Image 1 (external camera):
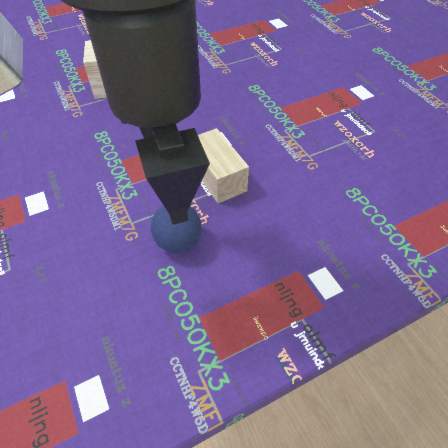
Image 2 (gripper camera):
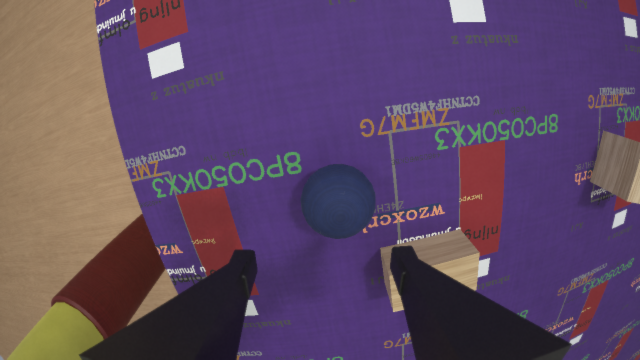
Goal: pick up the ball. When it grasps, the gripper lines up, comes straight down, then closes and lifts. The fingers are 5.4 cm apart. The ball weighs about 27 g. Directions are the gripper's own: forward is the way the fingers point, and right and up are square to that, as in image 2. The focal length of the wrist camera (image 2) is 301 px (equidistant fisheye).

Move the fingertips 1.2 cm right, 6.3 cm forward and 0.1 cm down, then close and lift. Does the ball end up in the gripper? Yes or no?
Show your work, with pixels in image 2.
Open fingertips: (296, 201) and (387, 198)
Their height above the table: 2.3 cm
Way in: clear.
The fingers overlap it by 2.1 cm from their tips.
Width at the pads: 4.3 cm
Once gripped, the pads press on it about 10° from head-on.
Weight: about 27 g
Center of mass: (338, 201), 0.1 cm horizontally from the middle of where it's gripped
The pads can hold that.
Answer: Yes

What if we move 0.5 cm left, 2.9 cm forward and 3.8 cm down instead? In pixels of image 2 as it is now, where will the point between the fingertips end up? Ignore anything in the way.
(314, 288)
